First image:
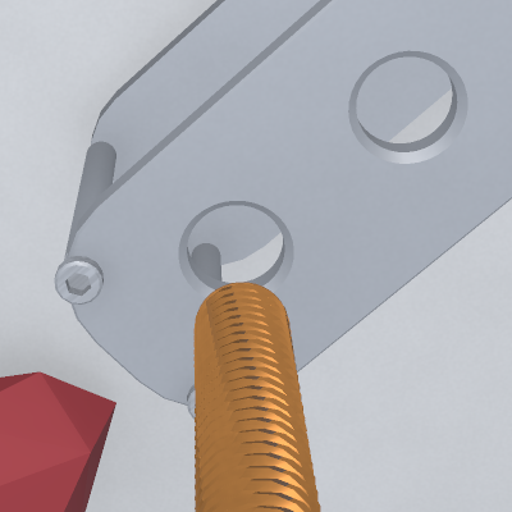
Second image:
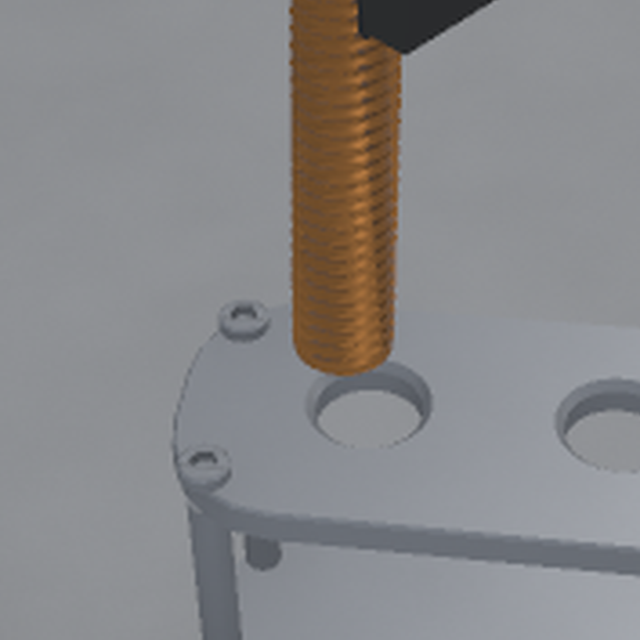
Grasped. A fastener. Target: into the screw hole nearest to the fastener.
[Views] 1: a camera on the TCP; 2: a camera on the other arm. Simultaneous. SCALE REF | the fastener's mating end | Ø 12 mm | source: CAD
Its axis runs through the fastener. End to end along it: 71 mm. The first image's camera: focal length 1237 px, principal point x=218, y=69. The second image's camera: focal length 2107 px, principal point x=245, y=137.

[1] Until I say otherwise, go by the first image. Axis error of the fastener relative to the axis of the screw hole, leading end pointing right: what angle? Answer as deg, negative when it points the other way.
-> 0.0
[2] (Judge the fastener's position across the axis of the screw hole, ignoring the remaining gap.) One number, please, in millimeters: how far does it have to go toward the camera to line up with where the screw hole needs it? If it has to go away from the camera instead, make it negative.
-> +4 mm
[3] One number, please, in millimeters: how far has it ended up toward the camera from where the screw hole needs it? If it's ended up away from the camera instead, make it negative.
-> -4 mm
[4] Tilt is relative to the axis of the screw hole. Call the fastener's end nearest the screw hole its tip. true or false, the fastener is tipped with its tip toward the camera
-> false
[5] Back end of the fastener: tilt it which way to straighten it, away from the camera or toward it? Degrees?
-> Away from the camera, 3.2°
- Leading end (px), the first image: x=241, y=323
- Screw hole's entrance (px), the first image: x=236, y=253
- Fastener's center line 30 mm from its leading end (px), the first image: x=252, y=457
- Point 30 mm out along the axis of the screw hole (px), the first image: x=246, y=376
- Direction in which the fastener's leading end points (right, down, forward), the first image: [-0.02, -0.25, 0.97]
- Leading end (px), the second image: x=343, y=344
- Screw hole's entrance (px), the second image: x=368, y=402
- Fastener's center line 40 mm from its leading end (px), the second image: x=345, y=56
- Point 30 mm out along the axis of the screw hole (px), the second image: x=361, y=210
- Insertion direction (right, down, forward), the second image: [0.06, 0.79, 0.61]
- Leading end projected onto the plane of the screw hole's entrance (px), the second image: x=346, y=417
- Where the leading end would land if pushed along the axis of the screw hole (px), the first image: x=238, y=278
